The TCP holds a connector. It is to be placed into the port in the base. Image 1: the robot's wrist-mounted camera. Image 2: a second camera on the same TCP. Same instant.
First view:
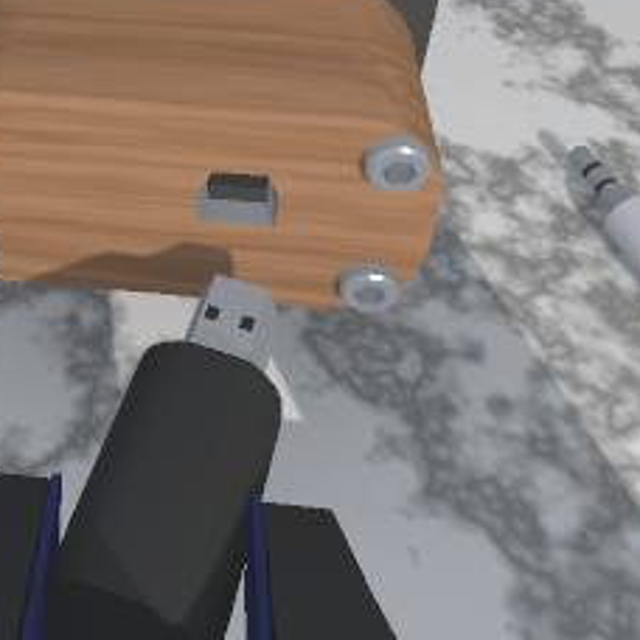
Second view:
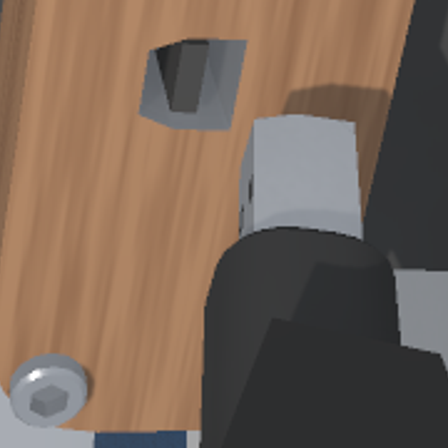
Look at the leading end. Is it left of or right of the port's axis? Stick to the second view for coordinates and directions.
right
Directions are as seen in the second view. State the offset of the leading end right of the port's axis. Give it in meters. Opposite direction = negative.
+0.0060
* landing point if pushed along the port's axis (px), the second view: x=268, y=81
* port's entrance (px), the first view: x=238, y=199
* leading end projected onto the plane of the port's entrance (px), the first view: x=238, y=239
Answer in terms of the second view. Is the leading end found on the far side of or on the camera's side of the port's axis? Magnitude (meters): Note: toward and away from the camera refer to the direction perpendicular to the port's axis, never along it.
0.0022 m to the far side
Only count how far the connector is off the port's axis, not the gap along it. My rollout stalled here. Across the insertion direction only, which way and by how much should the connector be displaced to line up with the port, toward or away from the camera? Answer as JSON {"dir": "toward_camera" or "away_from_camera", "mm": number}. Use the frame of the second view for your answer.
{"dir": "toward_camera", "mm": 2.2}
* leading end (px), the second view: x=294, y=148
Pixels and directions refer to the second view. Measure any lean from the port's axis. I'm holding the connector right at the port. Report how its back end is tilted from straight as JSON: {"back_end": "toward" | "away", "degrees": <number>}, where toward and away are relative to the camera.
{"back_end": "away", "degrees": 10}
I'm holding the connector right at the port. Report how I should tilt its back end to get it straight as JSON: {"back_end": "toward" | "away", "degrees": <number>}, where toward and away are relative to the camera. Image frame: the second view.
{"back_end": "toward", "degrees": 10}
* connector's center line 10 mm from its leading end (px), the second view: x=297, y=263
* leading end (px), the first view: x=239, y=306
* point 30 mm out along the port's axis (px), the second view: x=273, y=367
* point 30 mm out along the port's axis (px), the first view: x=241, y=470
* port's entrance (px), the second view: x=191, y=84
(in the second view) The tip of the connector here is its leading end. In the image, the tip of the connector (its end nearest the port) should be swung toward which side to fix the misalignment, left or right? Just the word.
left
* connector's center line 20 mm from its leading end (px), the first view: x=185, y=461
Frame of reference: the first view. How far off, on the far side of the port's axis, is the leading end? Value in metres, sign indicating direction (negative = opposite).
+0.0064
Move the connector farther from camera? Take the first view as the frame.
No
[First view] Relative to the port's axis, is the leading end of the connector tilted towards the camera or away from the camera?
away
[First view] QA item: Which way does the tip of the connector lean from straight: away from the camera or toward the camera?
The tip leans 11° away from the camera.
